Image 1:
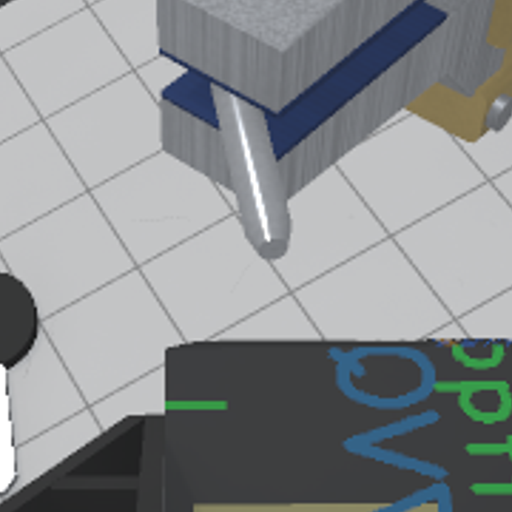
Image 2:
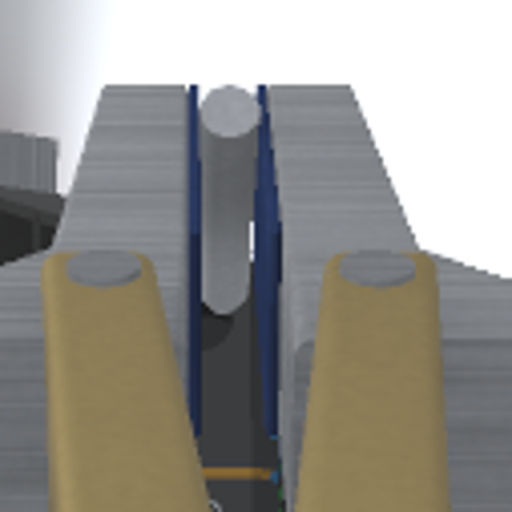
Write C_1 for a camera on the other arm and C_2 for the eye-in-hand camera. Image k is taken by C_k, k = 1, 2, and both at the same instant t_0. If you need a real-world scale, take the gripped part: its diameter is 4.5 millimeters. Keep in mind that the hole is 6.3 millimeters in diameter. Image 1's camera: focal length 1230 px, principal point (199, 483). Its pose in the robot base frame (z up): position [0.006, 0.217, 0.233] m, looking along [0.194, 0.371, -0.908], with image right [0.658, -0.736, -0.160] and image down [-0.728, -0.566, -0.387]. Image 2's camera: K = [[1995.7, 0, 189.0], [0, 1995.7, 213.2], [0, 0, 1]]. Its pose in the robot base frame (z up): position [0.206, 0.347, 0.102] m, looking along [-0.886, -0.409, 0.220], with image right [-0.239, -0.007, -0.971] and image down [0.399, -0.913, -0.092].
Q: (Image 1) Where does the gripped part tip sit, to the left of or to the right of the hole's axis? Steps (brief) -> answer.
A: Leading end at (273, 249), hole at (249, 374)
Gap along the axis ≈ 15.8 mm
Pushed straight in, it lands at (280, 393)
Its miss has a component of 30.1 px right
Scale that way ≈ 11.94 px/mm
Offset = 30.1 / 11.94 = 2.5 mm
So: right

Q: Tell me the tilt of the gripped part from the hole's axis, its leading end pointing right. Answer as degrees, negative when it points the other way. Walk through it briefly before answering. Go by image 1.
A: Leading end at (273, 249)
20 mm back along its center line: (238, 105)
If it were straight, that would be at (265, 92)
The difference has a component of 27.6 px left
At about 10.04 px/mm, that's 27.6 / 10.04 = 2.7 mm
Its rear end leans asin(2.7 / 20) = 8° that way, so its leading end points right
So: 8

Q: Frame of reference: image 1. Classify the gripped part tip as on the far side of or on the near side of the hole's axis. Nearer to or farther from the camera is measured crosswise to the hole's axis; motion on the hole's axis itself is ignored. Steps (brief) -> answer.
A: Image 1: leading end at (273, 249), hole at (249, 374)
Image 2: leading end at (223, 300), hole at (201, 319)
Let g be the gap along the axis, d the offset away from image 1's camera, and s the offset to the right in image 1
s ≈ 2.5 mm
In image 1 it looks 11.2 mm out along the axis: 0.82 g - 0.57 d + 0.01 s = 11.2
In image 2 it looks 2.3 mm across the axis (right is positive): 0.96 d - 0.29 s = 2.3
Solving: g = 15.8 mm, d = 3.2 mm
So: far side

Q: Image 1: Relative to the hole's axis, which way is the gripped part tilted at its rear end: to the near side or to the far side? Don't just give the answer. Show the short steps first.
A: Leading end at (273, 249)
20 mm back along its center line: (238, 105)
If it were straight, that would be at (265, 92)
The difference has a component of 9.5 px to the far side
At about 7.64 px/mm, that's 9.5 / 7.64 = 1.2 mm
Its rear end leans asin(1.2 / 20) = 3° that way, so its leading end points to the near side
So: far side
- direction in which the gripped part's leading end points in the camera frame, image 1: [0.14, 0.82, -0.55]
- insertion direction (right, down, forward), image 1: [0.01, 0.87, -0.49]
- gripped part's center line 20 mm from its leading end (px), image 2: (226, 199)
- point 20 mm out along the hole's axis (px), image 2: (186, 257)
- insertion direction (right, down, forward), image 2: [0.07, 0.32, 0.94]
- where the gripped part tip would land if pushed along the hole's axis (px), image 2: (232, 345)
